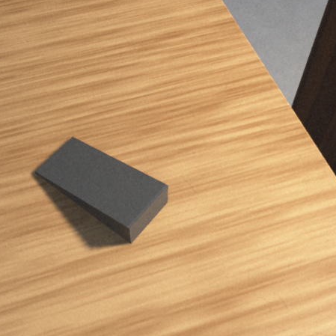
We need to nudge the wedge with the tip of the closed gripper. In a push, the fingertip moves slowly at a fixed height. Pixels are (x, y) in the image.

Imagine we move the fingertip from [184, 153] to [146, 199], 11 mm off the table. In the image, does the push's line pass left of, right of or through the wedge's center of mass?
Right of it

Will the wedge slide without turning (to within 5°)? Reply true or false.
false
